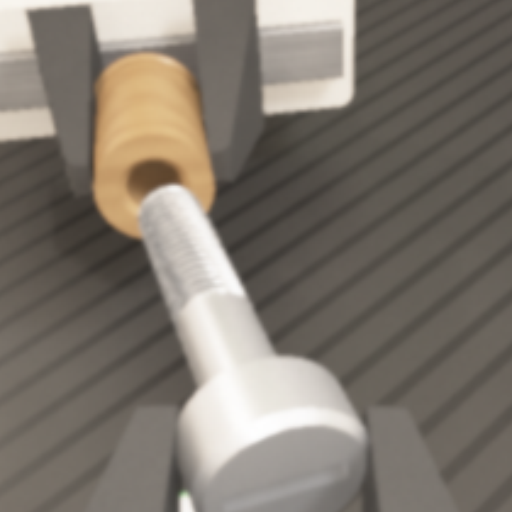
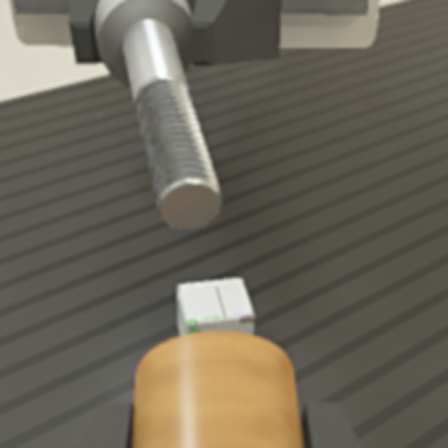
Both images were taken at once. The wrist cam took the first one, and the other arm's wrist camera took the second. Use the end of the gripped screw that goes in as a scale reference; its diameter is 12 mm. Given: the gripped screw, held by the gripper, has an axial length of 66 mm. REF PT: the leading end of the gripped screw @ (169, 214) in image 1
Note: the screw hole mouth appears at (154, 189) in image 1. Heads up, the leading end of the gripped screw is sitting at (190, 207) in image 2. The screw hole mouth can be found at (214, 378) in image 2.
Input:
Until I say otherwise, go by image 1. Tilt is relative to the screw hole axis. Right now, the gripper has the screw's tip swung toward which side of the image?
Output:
Left

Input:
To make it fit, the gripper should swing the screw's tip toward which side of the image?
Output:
Right

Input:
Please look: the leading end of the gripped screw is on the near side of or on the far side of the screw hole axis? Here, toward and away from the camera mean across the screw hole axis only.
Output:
near side

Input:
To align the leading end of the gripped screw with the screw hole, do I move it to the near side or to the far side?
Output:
far side

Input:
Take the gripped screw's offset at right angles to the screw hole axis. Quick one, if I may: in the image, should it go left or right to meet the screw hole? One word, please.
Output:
left

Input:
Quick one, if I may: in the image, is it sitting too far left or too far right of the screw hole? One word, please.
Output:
right
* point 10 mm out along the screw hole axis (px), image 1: (156, 213)
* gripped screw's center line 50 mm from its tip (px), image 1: (248, 398)
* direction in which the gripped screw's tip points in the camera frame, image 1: [-0.30, -0.59, 0.75]
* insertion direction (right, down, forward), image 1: [-0.15, -0.63, 0.76]
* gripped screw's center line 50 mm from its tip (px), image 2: (151, 57)
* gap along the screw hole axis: 0.029 m
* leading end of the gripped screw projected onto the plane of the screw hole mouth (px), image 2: (193, 338)
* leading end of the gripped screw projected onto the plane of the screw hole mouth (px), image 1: (161, 140)
